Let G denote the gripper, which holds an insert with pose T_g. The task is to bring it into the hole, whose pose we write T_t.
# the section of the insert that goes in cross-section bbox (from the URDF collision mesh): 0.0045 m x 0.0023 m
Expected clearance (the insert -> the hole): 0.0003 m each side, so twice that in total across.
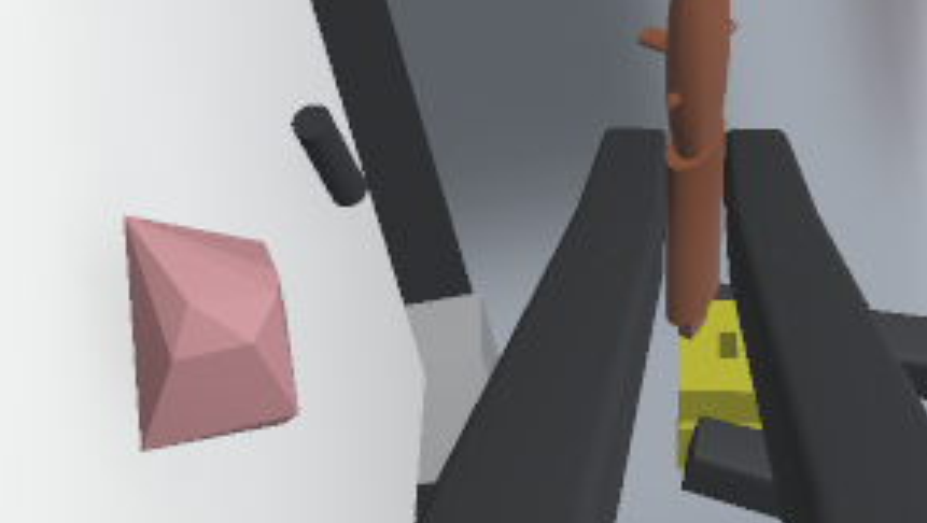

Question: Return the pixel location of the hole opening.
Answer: (727, 344)

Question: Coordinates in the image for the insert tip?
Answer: (692, 327)

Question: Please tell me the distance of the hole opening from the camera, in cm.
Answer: 24.2 cm

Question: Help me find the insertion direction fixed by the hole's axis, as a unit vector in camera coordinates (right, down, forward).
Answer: [-0.01, 0.74, 0.67]

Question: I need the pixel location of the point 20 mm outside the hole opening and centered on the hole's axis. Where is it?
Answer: (731, 262)

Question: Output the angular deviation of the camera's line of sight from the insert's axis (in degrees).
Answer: 38

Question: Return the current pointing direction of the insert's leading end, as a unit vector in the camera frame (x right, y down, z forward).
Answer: [-0.01, 0.74, 0.67]

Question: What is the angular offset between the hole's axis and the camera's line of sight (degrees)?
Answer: 37

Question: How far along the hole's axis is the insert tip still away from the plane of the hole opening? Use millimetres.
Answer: 17 mm

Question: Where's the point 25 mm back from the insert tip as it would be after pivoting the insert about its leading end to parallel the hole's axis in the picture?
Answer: (694, 212)

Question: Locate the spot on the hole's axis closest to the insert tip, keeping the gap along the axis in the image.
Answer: (730, 276)

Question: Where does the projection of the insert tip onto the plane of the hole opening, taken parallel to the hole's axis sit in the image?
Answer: (690, 395)

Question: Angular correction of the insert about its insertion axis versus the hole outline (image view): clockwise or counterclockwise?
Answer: counterclockwise

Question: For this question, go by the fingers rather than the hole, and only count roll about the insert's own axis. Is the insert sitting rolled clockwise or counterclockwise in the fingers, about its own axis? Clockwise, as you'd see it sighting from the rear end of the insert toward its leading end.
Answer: clockwise

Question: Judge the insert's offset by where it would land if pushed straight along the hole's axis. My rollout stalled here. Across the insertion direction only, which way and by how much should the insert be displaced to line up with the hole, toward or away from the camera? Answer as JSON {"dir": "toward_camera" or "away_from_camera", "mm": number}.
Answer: {"dir": "away_from_camera", "mm": 10}

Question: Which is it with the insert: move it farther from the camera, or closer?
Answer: Move it farther from the camera, 10 mm.

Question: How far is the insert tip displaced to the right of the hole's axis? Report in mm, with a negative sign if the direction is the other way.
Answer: -5

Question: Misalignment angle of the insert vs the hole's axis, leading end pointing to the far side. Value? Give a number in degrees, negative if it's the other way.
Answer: 0
